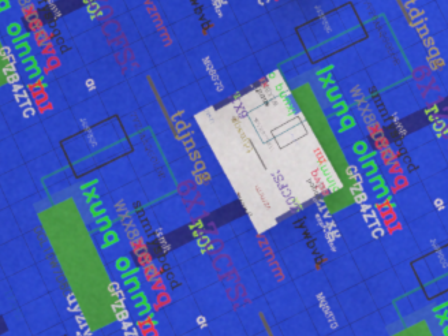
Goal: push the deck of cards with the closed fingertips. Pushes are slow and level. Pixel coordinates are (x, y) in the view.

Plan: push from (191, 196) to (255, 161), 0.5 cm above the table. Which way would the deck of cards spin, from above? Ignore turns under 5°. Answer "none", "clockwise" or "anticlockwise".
none
